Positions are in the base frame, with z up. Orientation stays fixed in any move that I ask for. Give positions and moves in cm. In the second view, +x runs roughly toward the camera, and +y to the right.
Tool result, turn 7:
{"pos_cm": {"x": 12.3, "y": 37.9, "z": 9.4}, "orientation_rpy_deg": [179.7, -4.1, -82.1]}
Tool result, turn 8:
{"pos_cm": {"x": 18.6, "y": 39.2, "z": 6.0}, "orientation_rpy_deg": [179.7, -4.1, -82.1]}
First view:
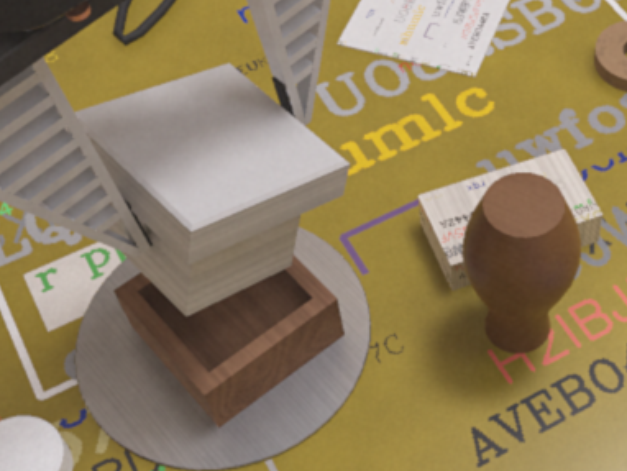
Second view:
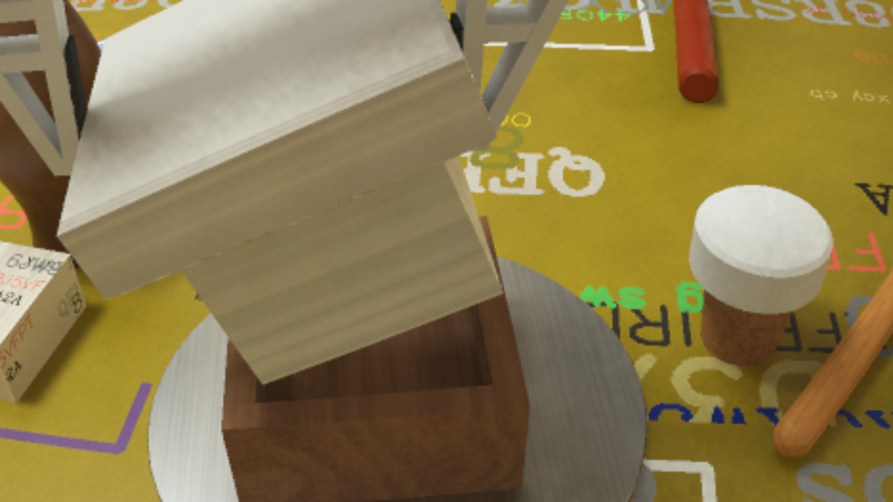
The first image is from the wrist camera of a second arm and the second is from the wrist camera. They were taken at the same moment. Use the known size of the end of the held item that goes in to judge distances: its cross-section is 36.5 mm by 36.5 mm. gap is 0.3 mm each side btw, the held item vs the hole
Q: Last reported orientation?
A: [179.7, -4.1, -82.1]
